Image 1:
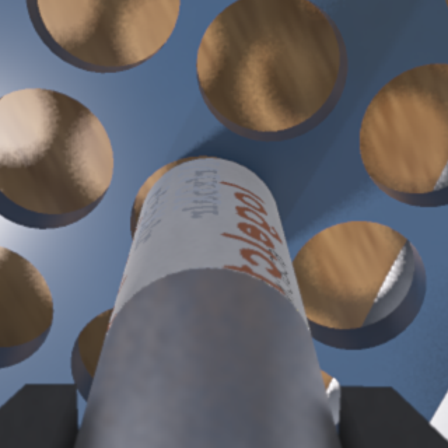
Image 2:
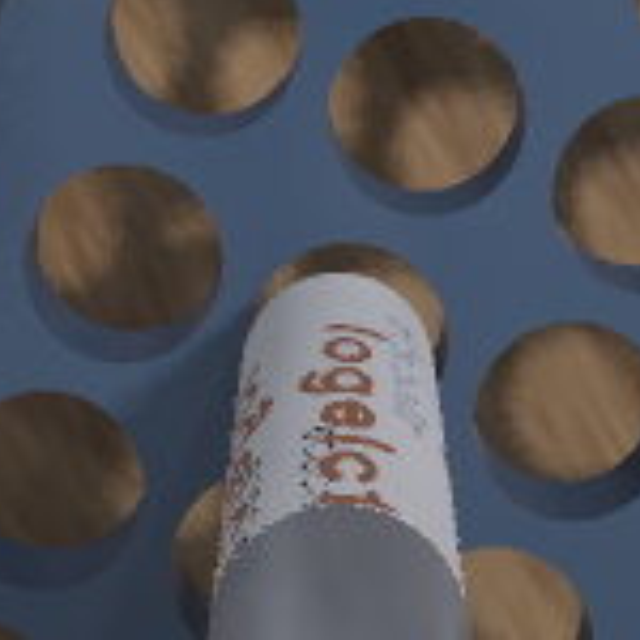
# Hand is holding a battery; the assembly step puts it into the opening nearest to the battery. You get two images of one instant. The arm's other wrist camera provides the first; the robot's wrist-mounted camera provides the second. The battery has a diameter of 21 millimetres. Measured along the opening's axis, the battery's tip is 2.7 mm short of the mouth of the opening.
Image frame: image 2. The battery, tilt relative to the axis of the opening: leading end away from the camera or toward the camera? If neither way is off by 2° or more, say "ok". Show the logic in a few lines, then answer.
If it were straight, the battery would be seen about 29° from end-on
It's seen about 29° from end-on
Its back end leans 29 - 29 = 0°
=> ok
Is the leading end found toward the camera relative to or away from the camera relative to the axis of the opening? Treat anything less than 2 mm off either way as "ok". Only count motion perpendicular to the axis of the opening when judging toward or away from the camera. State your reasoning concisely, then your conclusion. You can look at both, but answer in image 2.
Image 2: leading end at (337, 367), opening at (348, 342)
Image 1: leading end at (209, 224), opening at (201, 225)
Let g be the gap along the axis, d the offset away from image 2's camera, and s the offset to the right in image 2
s ≈ -1.2 mm
In image 2 it looks 2.4 mm out along the axis: 0.47 g + 0.88 d + 0.01 s = 2.4
In image 1 it looks -0.2 mm out along the axis: 0.36 g - 0.93 d - 0.01 s = -0.2
Solving: g = 2.7 mm, d = 1.3 mm
=> ok
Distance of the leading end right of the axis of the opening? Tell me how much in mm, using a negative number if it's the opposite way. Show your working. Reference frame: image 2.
Leading end at (337, 367), opening at (348, 342)
Gap along the axis ≈ 2.7 mm
Pushed straight in, it lands at (337, 353)
Its miss has a component of 10.7 px left
Scale that way ≈ 8.93 px/mm
Offset = 10.7 / 8.93 = 1.2 mm
=> -1.2
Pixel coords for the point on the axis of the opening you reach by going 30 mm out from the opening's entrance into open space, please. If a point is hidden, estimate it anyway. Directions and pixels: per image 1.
(198, 319)
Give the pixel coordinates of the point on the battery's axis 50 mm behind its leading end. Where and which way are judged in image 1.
(208, 441)
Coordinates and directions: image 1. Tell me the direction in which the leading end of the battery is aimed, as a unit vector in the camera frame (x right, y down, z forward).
[0.01, -0.24, 0.97]
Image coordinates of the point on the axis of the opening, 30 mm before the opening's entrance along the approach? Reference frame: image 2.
(352, 522)
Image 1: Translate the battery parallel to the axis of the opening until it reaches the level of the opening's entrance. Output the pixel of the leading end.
(209, 218)
